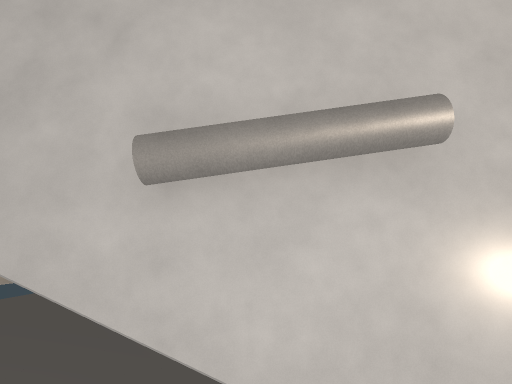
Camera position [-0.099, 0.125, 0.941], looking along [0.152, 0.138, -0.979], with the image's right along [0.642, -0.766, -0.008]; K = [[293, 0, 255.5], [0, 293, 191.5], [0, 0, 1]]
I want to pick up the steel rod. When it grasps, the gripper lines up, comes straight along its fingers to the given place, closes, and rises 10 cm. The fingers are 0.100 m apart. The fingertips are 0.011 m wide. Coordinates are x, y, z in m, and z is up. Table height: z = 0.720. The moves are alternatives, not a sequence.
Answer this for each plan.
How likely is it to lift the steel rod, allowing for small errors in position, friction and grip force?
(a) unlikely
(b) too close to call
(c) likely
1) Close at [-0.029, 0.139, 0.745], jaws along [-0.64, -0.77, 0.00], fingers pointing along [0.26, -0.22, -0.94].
b
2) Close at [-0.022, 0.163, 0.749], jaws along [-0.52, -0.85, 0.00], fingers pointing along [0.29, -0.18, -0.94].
a
